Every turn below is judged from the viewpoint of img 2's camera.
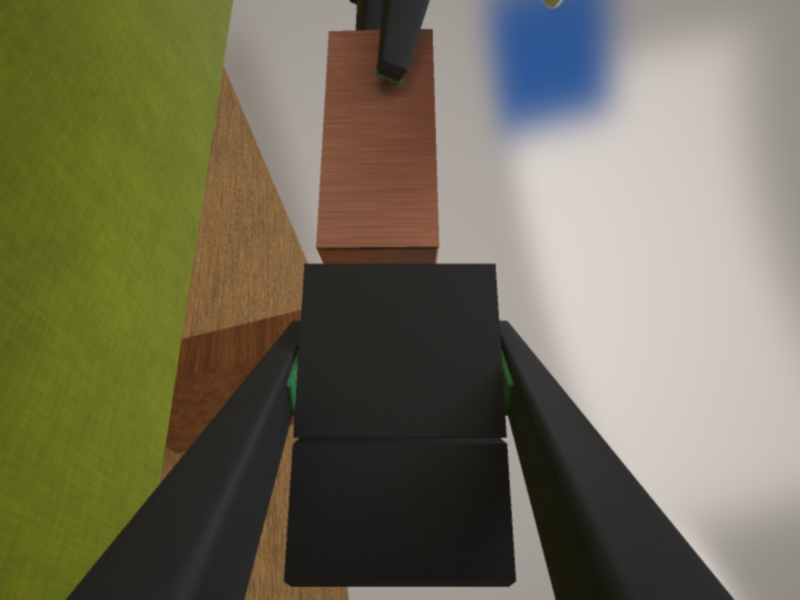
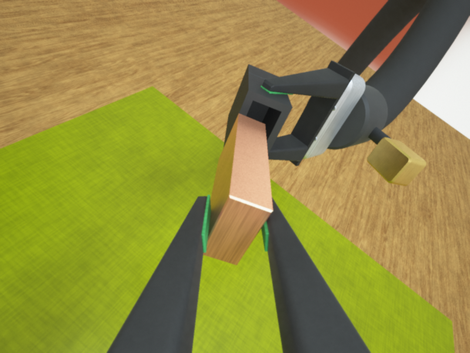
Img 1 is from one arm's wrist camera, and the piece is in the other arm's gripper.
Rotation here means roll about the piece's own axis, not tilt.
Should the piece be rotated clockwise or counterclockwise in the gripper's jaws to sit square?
counterclockwise
